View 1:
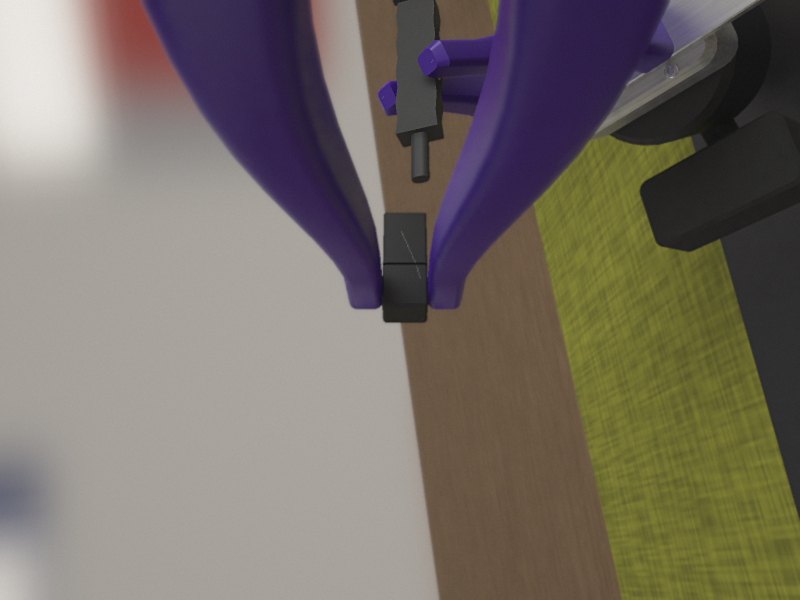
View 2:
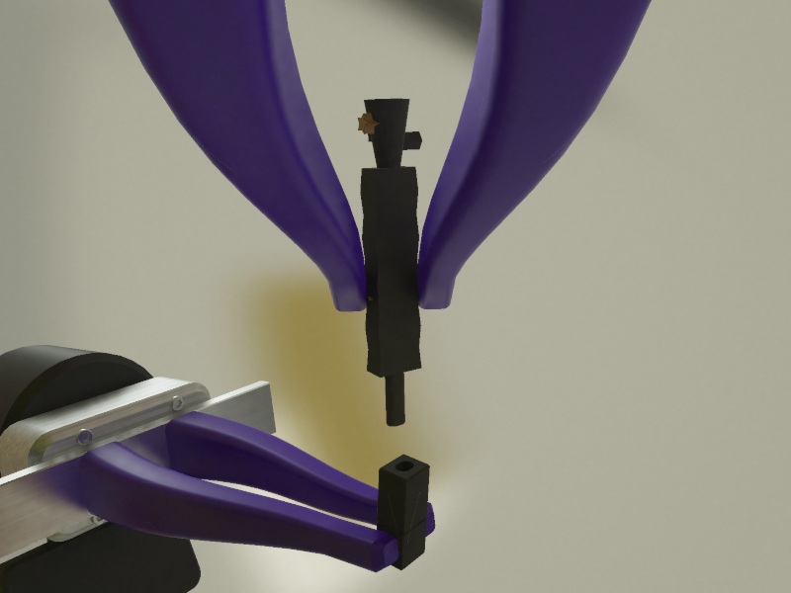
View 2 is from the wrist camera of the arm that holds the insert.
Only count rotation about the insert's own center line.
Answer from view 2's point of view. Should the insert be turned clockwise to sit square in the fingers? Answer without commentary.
Yes

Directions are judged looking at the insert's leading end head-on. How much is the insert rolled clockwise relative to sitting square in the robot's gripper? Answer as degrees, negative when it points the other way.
32

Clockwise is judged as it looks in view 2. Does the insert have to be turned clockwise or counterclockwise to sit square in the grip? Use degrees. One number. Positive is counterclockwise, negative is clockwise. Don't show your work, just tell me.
-32

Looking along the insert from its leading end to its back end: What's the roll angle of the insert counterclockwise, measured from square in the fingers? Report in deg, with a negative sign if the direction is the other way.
-32
